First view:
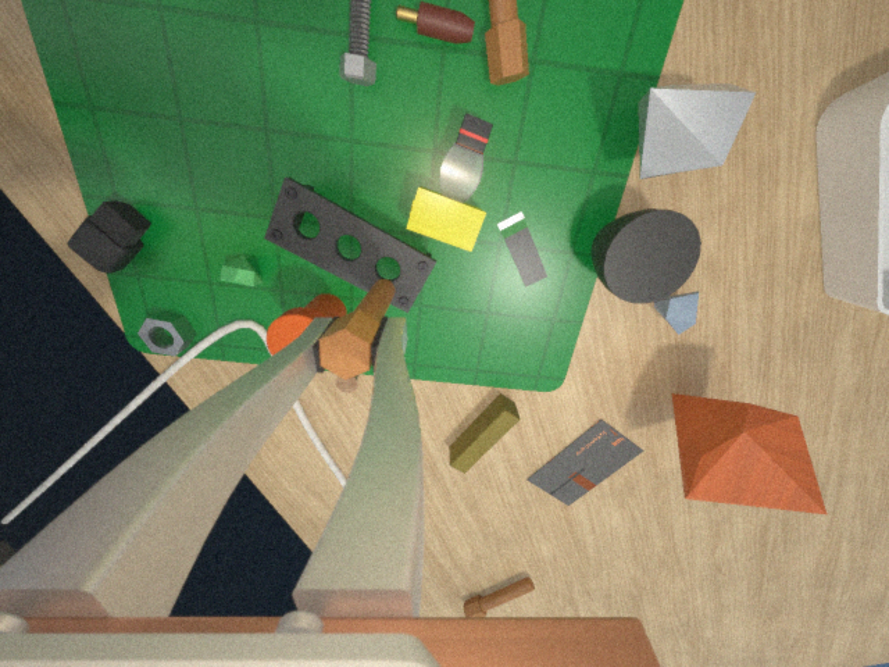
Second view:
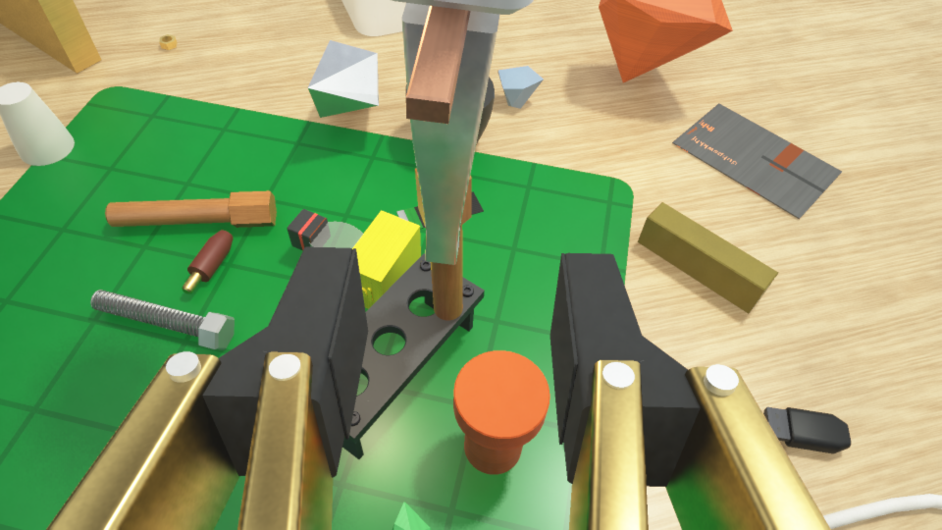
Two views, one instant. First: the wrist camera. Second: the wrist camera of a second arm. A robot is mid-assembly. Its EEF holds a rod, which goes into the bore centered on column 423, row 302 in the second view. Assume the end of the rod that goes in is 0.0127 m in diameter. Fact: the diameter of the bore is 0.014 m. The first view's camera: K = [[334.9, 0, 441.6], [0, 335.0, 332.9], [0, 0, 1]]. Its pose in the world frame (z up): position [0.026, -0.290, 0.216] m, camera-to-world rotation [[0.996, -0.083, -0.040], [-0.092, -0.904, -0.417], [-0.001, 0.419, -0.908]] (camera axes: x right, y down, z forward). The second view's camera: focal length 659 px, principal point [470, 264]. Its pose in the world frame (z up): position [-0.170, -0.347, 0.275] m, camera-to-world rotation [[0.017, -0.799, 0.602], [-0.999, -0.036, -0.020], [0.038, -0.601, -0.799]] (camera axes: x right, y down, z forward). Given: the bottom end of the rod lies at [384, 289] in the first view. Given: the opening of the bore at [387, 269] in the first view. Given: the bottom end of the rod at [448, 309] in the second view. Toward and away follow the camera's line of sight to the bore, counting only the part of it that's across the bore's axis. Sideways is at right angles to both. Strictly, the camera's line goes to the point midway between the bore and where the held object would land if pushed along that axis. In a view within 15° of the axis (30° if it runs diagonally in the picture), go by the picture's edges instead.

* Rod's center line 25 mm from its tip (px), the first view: [376, 303]
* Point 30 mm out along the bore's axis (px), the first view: [378, 285]
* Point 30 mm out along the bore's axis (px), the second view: [422, 261]
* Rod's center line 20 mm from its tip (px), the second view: [447, 282]
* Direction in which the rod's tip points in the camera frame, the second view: [-0.01, 0.60, 0.80]
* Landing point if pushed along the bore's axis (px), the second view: [448, 310]
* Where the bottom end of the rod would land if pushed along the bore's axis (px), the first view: [384, 289]
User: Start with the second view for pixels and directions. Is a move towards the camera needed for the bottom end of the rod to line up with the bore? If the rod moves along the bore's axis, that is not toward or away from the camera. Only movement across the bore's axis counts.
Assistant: No
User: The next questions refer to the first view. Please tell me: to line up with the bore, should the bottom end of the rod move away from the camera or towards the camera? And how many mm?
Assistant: Towards, 11 mm
